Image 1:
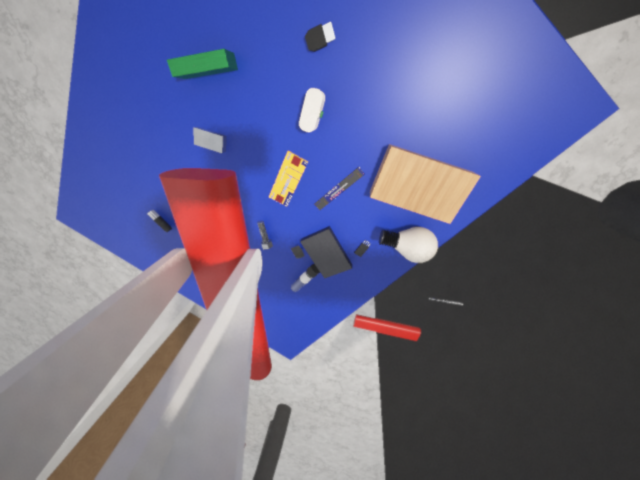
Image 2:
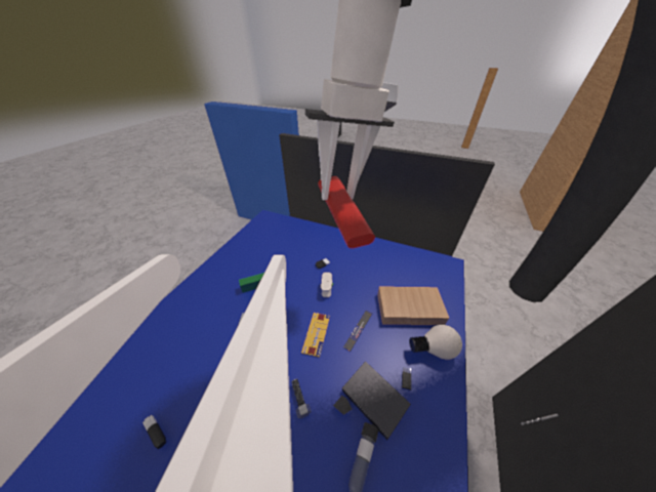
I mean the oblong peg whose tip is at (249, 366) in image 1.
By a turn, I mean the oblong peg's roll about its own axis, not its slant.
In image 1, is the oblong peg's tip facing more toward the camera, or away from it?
Away
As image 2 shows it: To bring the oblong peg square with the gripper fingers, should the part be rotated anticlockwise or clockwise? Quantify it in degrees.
Clockwise, 13°
